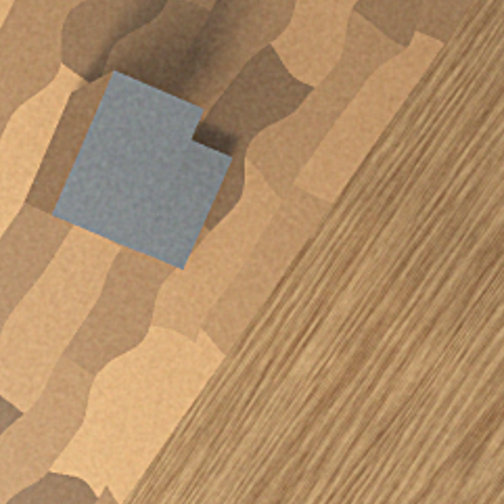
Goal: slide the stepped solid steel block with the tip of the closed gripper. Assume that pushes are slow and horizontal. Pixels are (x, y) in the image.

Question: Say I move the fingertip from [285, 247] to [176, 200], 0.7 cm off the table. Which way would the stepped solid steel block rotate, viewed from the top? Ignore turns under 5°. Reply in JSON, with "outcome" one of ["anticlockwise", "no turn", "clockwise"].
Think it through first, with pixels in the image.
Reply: In the image, it goes mostly left.
The center of mass is at [110, 167]. Projected to the push's height, it's at [96, 167].
The push's line passes through the center of mass.
Pushing left, through the center of mass, slides it with almost no turn.
Answer: {"outcome": "no turn"}
